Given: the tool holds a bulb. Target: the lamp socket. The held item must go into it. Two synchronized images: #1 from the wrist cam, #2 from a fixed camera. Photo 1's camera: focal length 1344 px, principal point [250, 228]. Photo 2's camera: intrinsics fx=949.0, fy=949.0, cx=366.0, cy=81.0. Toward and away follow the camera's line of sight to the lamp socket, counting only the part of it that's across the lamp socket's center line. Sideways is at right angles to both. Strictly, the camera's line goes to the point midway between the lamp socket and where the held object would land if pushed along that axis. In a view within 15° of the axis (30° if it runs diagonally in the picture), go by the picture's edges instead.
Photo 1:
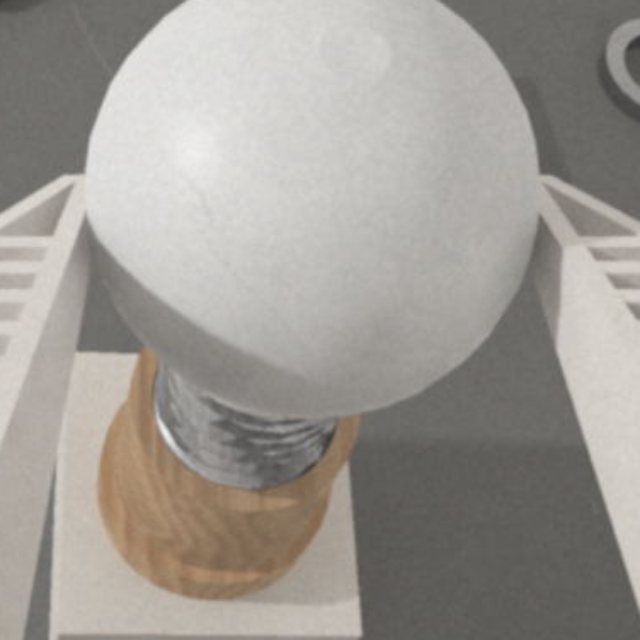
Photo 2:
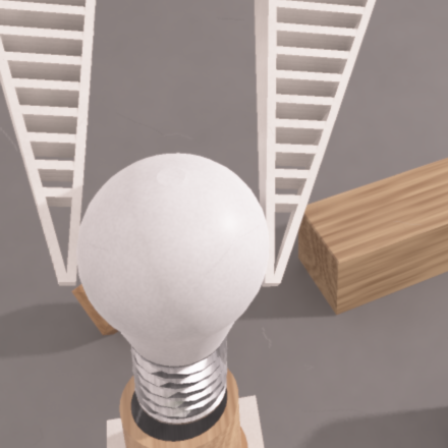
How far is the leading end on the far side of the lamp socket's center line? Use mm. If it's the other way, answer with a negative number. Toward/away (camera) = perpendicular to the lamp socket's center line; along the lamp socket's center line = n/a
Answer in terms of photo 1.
-2.3

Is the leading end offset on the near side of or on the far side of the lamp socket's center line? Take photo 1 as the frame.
Near side

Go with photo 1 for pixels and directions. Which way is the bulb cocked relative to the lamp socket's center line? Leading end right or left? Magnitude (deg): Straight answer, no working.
2° right

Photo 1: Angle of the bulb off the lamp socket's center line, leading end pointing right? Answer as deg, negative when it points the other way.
2

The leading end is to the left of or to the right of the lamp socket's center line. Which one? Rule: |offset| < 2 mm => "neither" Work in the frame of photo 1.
neither
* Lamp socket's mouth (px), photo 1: [246, 399]
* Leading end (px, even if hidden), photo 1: [243, 406]
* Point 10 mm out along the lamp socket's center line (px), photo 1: [258, 369]
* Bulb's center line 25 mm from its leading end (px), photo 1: [269, 324]
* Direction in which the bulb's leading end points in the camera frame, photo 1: [-0.13, 0.52, 0.84]
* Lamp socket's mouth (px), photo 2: [179, 399]
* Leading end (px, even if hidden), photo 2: [181, 388]
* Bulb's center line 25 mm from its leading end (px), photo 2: [178, 329]
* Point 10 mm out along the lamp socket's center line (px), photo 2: [177, 376]
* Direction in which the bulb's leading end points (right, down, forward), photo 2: [-0.08, 0.82, 0.57]
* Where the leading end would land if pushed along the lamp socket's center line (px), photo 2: [182, 392]
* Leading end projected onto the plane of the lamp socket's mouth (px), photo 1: [240, 412]

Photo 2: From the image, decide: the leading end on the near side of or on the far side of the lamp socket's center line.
Far side

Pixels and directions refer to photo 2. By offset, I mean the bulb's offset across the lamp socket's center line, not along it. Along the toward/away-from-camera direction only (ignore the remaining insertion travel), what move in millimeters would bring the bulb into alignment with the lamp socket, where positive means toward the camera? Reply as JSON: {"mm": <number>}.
{"mm": 2.0}
